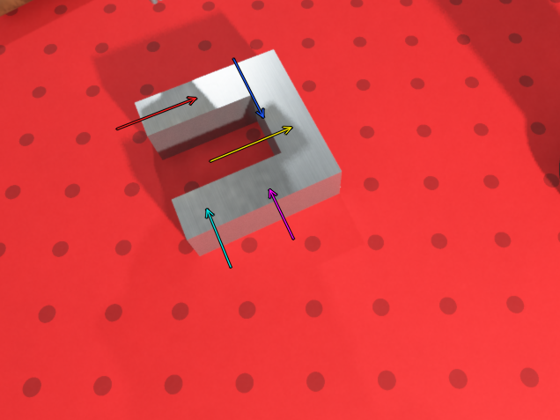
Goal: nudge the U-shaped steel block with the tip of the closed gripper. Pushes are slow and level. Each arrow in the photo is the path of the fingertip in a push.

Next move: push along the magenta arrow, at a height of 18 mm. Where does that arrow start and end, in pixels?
From [293, 238] to [269, 189]

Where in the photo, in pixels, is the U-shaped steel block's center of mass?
[247, 144]

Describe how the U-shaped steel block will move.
It slides along with almost no turn.
